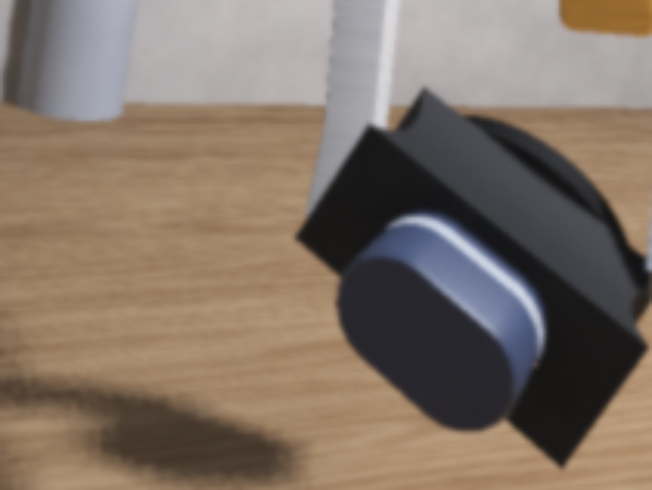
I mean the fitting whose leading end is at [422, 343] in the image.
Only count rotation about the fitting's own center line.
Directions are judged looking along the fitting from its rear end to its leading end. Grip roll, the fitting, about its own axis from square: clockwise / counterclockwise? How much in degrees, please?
Counterclockwise, 32 degrees

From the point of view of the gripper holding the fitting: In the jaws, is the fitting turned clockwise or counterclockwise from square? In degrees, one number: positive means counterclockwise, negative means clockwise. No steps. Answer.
32
